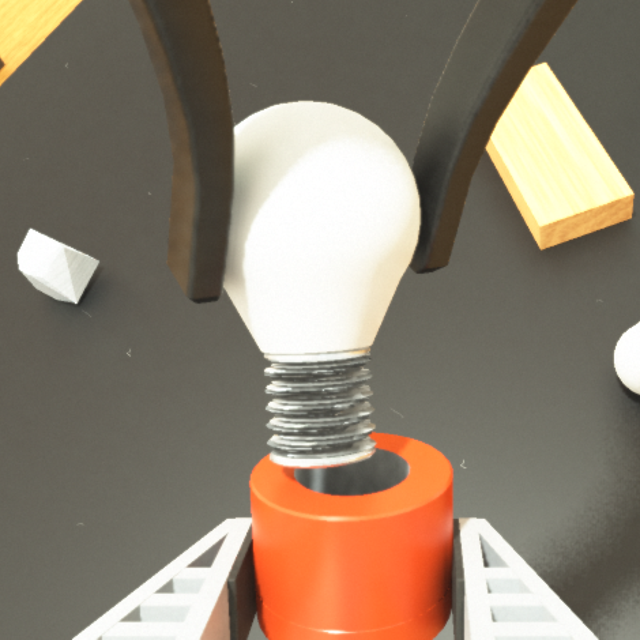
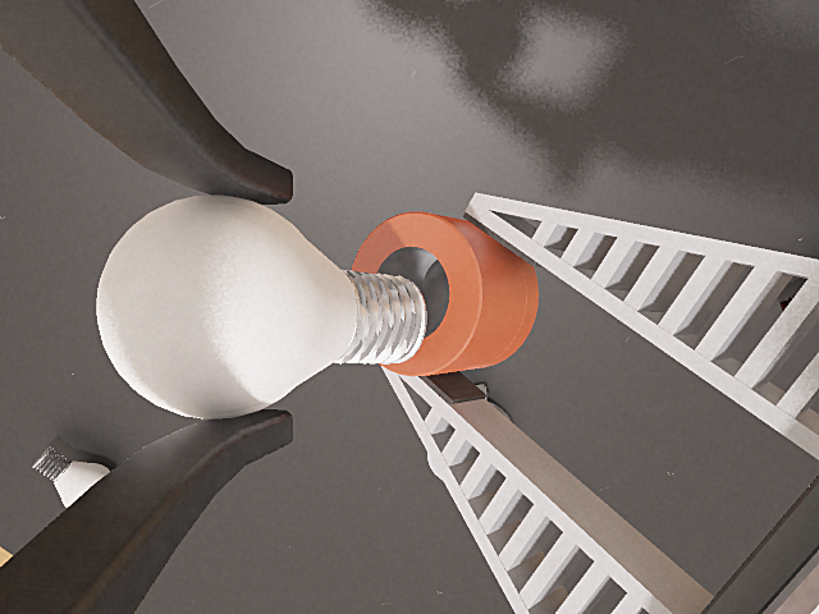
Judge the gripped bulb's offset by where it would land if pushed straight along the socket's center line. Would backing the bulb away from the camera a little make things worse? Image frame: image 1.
No
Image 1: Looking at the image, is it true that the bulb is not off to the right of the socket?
Yes
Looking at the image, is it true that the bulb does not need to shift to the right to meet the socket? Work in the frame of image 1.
No
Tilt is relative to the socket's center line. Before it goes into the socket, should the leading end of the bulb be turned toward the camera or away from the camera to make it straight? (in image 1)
away
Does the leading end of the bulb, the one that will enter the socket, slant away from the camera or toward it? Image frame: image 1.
toward
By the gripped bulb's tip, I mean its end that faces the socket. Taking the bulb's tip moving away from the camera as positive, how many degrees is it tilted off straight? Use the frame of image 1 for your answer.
-11°
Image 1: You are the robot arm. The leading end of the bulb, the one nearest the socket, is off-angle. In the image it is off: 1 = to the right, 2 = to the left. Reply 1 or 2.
1
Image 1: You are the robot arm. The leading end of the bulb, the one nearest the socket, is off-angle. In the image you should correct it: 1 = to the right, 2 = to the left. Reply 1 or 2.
2
